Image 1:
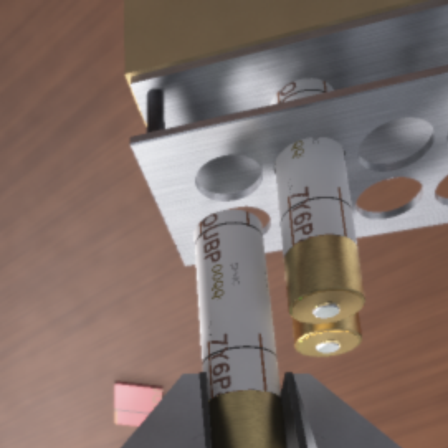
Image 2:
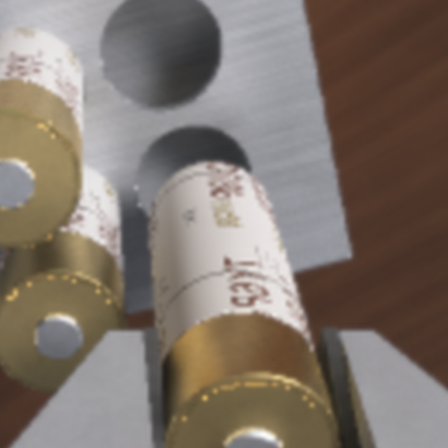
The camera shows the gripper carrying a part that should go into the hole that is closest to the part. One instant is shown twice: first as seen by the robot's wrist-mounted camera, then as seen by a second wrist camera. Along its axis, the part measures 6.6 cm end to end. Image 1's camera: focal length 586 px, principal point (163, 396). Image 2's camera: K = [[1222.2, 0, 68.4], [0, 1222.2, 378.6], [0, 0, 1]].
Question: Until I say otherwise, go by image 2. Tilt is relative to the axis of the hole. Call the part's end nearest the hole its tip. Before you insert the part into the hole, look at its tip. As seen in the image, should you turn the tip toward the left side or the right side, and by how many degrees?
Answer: The left side, 2 degrees
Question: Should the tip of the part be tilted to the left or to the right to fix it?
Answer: The tip should be tilted to the left.
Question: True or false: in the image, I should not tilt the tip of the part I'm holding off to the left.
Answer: False
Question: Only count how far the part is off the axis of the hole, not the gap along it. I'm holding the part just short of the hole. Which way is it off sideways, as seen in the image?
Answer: Right.
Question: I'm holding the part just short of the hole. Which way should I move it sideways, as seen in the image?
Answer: Left.
